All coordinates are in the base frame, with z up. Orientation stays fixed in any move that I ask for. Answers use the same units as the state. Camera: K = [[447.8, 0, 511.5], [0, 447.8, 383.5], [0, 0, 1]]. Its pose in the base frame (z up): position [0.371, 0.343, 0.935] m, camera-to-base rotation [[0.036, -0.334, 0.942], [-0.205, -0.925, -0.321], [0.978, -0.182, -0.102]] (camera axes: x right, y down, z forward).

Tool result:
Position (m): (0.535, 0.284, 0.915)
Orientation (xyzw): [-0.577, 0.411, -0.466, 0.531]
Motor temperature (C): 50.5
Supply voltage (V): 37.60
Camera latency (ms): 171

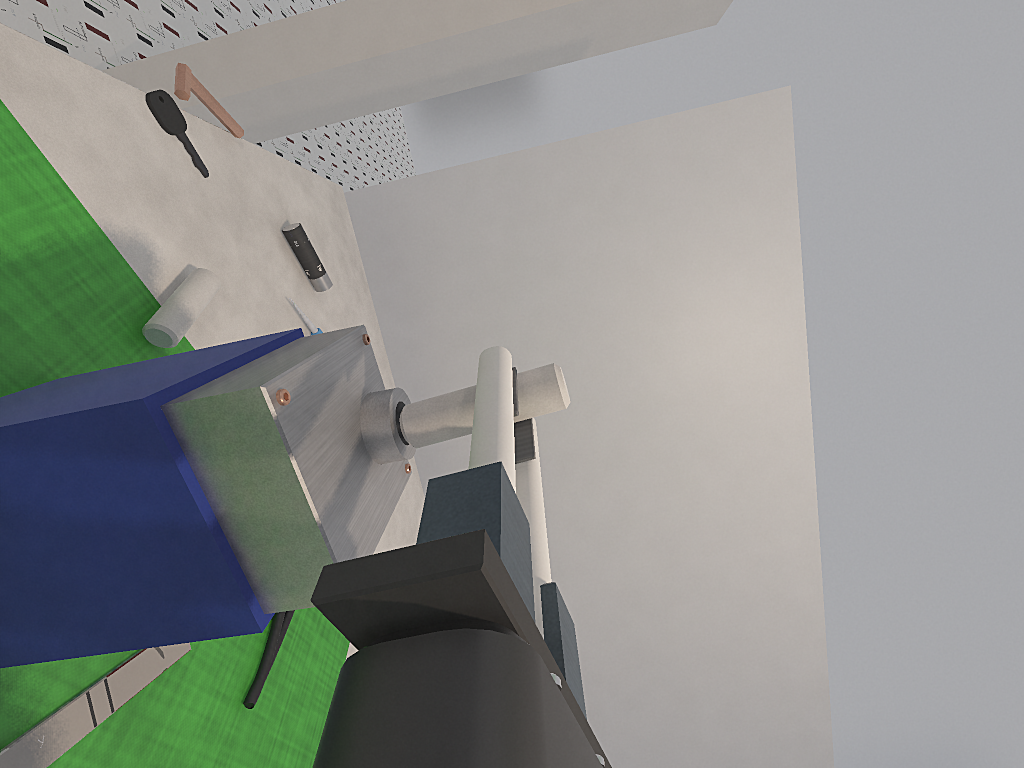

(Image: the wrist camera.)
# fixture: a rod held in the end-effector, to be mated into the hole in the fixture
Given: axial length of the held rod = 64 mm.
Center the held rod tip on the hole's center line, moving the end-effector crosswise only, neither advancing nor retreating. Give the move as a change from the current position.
(0.004, 0.001, 0.000)
